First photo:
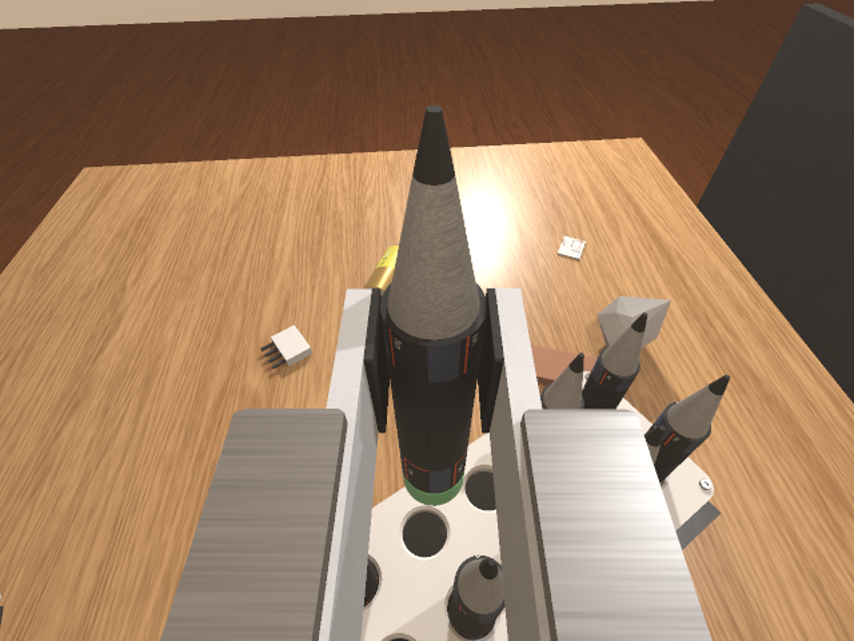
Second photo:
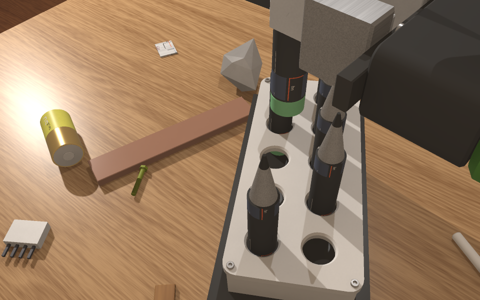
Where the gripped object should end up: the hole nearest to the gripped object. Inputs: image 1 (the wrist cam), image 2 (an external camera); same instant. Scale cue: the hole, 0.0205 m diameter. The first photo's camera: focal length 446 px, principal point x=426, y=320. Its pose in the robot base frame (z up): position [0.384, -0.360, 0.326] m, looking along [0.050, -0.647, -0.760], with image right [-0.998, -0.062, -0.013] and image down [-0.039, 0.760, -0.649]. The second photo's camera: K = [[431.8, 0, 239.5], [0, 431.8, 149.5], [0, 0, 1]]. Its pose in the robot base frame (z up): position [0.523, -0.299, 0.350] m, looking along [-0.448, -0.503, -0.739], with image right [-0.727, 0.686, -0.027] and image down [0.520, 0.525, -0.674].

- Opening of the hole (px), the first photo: x=424, y=531
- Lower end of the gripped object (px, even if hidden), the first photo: x=433, y=475
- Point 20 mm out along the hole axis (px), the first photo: x=423, y=517
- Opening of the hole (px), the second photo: x=269, y=195
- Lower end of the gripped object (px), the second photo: x=287, y=106
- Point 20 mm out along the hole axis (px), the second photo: x=270, y=177
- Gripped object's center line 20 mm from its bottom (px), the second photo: x=289, y=77
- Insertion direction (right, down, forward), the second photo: [0.03, 0.67, 0.74]
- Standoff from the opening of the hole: 83 mm
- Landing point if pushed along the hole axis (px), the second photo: x=280, y=197
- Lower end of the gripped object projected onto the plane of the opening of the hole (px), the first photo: x=433, y=547
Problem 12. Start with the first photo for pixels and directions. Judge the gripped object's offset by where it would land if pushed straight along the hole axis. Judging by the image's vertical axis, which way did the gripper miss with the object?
Down
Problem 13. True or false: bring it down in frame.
False
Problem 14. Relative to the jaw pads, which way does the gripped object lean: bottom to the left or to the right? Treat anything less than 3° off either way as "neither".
neither
